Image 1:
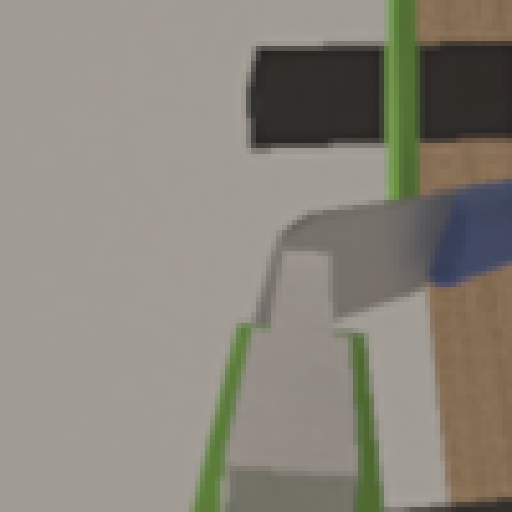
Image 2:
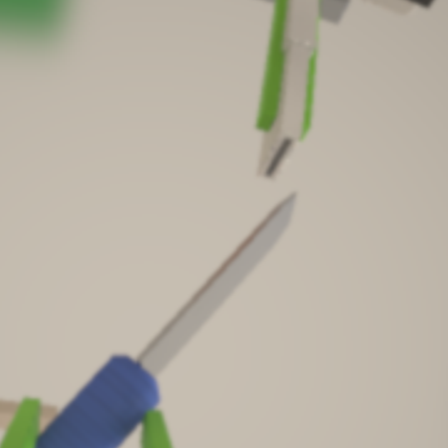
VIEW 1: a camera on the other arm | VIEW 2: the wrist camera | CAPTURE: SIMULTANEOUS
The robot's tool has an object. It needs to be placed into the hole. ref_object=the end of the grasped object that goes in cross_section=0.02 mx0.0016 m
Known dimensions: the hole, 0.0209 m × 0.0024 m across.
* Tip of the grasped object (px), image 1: (264, 285)
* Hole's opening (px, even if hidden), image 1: (300, 343)
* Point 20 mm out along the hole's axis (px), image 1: (303, 300)
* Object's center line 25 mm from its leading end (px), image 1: (346, 264)
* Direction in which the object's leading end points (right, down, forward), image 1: [-0.41, 0.07, -0.91]
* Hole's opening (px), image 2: (277, 158)
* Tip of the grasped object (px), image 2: (292, 208)
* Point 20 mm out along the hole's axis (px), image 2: (269, 214)
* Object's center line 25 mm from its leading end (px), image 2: (237, 268)
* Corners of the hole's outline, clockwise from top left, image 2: (285, 137), (293, 139), (271, 177), (263, 174)
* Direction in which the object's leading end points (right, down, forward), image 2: [0.66, -0.72, 0.19]
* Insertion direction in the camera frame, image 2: [0.22, -0.94, 0.26]
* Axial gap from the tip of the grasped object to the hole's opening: 17.4 mm
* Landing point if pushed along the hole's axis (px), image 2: (298, 159)
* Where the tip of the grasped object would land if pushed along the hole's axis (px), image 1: (257, 321)

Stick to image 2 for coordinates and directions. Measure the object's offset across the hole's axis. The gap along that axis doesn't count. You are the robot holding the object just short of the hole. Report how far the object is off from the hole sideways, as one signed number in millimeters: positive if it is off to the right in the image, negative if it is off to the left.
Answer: +6.0 mm

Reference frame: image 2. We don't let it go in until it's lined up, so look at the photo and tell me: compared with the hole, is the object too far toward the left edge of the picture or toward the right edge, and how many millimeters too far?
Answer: Toward the right edge, 6.0 mm

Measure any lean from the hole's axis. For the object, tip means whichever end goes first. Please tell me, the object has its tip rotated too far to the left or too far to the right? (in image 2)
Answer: Too far to the right.

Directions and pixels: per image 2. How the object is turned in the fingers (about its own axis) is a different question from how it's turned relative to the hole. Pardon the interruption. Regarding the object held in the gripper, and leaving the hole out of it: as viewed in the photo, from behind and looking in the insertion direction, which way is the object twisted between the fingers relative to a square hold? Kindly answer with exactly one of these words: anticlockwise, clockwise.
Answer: anticlockwise

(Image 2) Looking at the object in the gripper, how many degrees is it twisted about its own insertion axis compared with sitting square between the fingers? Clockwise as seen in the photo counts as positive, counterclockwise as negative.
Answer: -15°

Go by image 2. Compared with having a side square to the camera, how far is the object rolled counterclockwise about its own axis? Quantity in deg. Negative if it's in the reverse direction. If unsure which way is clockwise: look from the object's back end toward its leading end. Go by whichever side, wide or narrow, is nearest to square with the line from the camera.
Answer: +16

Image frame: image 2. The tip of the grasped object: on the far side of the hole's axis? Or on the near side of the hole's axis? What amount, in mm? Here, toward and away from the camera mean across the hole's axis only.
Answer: 1.0 mm to the near side

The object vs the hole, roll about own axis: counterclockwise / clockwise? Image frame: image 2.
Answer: Counterclockwise
